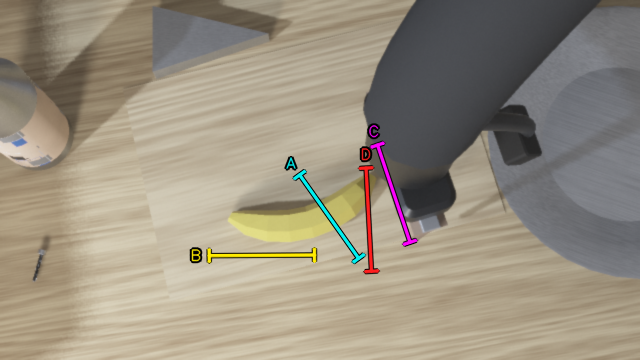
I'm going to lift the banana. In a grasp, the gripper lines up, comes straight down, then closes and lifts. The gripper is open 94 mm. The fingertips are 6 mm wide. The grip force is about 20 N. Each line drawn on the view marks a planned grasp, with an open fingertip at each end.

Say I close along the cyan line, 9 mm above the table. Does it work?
Yes.
